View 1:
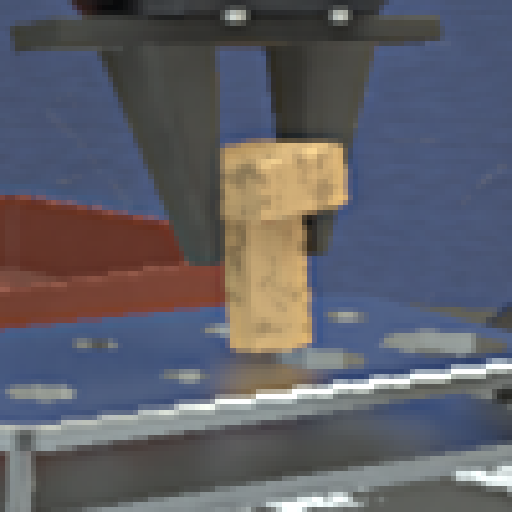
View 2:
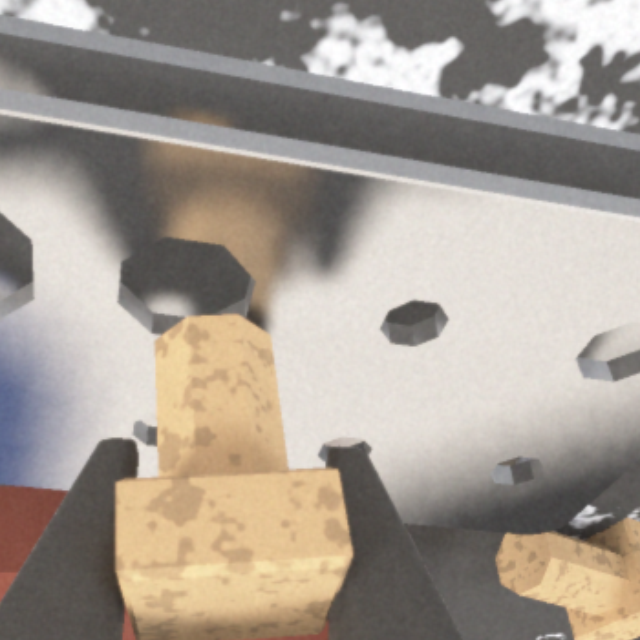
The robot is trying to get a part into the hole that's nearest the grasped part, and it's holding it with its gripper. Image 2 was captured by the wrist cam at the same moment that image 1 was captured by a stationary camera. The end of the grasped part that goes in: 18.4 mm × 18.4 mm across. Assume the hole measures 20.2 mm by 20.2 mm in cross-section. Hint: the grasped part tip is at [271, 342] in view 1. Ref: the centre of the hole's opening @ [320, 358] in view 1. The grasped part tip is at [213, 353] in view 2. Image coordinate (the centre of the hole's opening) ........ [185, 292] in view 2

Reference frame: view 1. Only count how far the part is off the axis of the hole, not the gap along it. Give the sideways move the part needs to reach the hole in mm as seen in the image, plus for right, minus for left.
+10.9 mm
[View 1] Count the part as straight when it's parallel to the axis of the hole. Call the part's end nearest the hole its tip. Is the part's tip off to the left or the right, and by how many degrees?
The right, 6°
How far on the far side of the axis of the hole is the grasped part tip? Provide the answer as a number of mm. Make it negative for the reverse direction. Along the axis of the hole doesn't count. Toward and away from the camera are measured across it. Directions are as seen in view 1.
4.3
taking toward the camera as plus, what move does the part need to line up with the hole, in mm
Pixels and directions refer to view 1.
+4.3 mm
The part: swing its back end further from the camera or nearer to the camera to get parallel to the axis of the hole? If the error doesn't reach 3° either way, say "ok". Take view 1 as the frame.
ok
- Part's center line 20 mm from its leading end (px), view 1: [264, 254]
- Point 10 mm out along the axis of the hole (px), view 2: [182, 340]
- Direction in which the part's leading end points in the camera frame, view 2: [-0.08, -0.85, 0.53]
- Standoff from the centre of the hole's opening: 2.5 mm
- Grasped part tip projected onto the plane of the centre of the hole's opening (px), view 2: [213, 341]
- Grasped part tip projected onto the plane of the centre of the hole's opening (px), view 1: [271, 353]
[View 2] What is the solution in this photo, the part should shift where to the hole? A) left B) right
A
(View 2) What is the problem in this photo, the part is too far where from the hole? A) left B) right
B
